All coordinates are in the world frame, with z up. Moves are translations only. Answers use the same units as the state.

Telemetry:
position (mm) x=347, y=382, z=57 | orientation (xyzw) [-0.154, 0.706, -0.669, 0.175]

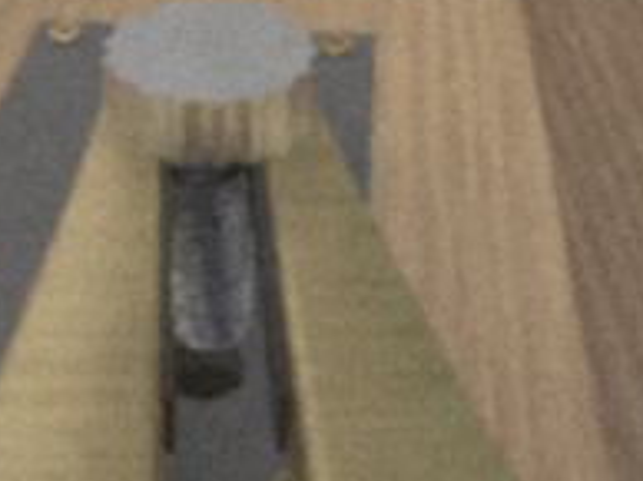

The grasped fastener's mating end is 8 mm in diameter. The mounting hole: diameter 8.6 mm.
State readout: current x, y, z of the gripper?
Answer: x=347, y=382, z=57

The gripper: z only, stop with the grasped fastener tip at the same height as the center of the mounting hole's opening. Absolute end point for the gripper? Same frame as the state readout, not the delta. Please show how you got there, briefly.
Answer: Now at x=347, y=382, z=57
Move by x=0, y=0, z=-3
x: 347 + 0 = 347
y: 382 + 0 = 382
z: 57 - 3 = 54
So: x=347, y=382, z=54
